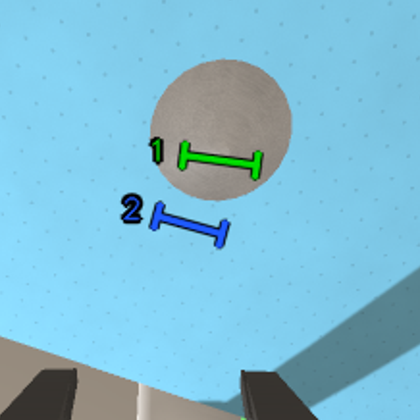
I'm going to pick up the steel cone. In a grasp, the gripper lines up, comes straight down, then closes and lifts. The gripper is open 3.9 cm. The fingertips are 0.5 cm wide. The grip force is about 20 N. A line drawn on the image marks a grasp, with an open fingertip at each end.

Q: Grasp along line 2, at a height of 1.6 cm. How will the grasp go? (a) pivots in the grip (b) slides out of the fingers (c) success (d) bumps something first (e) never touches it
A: e
